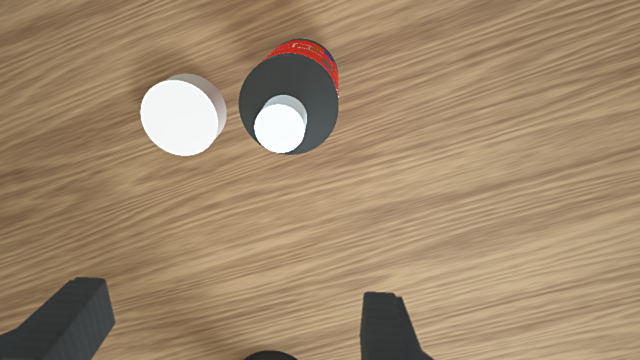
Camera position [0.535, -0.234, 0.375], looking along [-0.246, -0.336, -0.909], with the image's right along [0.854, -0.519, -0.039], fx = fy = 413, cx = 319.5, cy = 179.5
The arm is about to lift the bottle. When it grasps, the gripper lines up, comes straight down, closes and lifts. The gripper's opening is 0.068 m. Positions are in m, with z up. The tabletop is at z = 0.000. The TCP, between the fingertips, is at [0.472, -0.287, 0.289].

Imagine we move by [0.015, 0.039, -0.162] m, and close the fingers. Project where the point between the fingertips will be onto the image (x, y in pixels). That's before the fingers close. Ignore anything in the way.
[279, 60]

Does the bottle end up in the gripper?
No.
